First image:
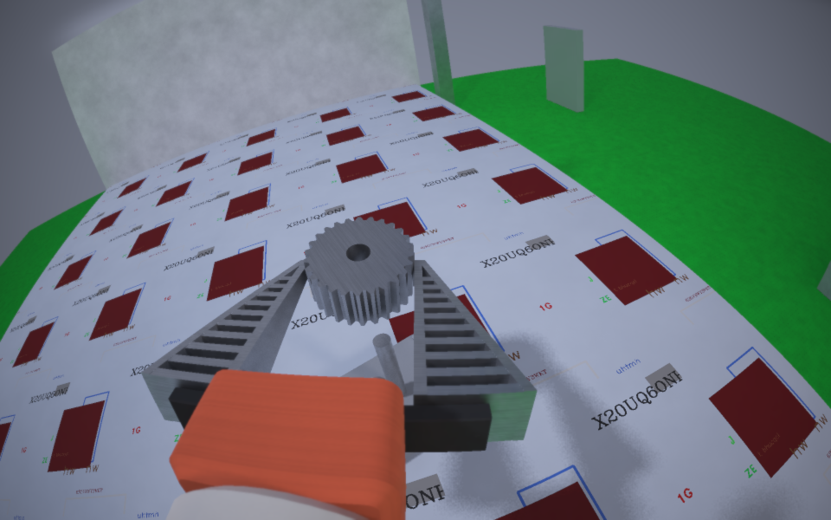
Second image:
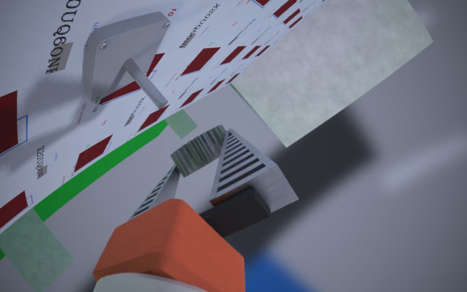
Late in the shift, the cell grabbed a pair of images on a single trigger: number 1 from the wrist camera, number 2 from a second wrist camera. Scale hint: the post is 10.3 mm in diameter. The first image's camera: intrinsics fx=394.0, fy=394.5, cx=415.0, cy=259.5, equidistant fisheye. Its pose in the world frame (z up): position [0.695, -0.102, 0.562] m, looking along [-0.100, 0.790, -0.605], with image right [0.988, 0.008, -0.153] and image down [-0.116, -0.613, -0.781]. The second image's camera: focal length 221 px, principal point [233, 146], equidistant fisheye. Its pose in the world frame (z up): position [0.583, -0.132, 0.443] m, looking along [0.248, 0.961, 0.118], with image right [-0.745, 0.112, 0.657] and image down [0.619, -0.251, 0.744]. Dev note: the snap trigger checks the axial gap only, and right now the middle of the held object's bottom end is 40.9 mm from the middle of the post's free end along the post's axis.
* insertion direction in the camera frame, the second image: [-0.66, -0.74, -0.12]
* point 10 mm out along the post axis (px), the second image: [170, 113]
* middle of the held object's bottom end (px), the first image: [362, 283]
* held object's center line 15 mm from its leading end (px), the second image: [205, 155]

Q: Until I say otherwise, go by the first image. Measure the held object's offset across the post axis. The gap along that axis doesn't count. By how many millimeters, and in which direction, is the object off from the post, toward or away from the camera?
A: 2.0 mm away from the camera

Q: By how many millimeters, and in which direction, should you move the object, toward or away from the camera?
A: 2.0 mm toward the camera
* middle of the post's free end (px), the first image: [381, 340]
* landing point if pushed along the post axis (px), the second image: [164, 104]
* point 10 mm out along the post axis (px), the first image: [377, 328]
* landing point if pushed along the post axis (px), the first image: [380, 337]
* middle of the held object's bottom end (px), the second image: [196, 140]
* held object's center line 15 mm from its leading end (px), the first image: [359, 262]

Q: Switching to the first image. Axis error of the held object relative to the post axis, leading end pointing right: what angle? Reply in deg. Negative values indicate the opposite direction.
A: -6

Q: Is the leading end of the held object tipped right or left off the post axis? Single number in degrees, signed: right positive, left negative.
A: -6

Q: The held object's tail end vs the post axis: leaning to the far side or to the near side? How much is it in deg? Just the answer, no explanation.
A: 10° to the near side

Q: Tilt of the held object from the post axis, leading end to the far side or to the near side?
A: far side
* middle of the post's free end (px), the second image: [163, 105]
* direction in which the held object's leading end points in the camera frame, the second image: [-0.52, -0.86, -0.03]
